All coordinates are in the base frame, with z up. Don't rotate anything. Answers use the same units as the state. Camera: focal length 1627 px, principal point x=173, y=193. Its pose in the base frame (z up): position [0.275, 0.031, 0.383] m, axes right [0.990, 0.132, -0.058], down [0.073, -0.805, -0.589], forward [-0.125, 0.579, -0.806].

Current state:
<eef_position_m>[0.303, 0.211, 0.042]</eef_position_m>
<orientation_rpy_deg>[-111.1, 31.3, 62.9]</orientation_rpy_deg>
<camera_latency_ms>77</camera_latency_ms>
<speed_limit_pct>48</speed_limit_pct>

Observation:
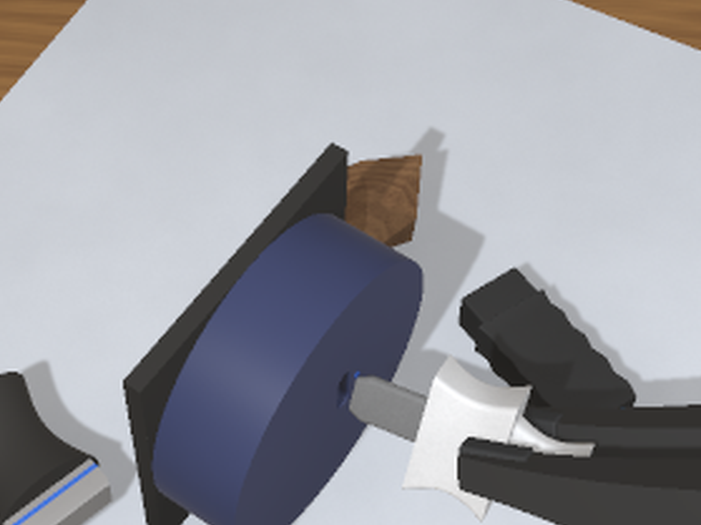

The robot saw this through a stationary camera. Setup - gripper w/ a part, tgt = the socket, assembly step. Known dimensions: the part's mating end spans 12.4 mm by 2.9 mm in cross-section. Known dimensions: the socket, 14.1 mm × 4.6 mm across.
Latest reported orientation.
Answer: [-111.1, 31.3, 62.9]
